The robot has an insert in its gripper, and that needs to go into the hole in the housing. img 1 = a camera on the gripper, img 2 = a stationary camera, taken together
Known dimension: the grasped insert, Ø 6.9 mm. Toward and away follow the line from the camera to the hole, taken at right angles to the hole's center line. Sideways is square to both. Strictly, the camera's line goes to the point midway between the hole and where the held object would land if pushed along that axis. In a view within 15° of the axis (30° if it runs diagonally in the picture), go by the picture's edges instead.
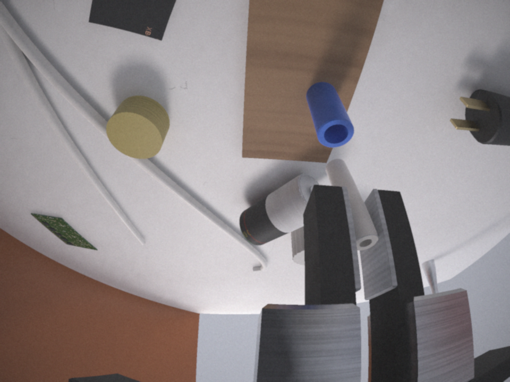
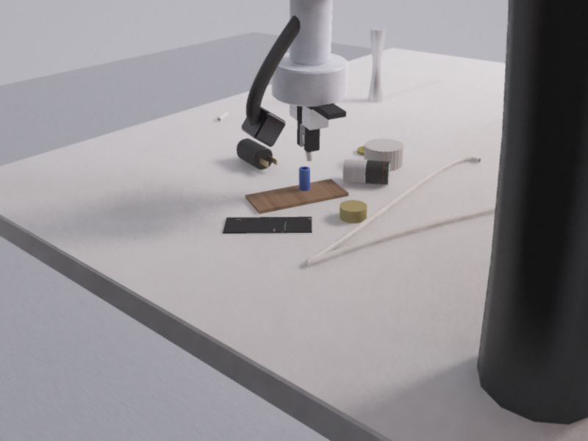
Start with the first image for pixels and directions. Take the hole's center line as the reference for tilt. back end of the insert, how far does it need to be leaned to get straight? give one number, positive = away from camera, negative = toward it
+8°
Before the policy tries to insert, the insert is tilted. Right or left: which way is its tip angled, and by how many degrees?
Left, 6 degrees
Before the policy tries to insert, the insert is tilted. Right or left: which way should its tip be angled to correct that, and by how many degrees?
Right, 6 degrees
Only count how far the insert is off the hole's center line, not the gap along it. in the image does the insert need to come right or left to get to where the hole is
right
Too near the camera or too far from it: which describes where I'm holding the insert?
Too far from it.
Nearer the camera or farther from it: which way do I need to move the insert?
Nearer the camera.
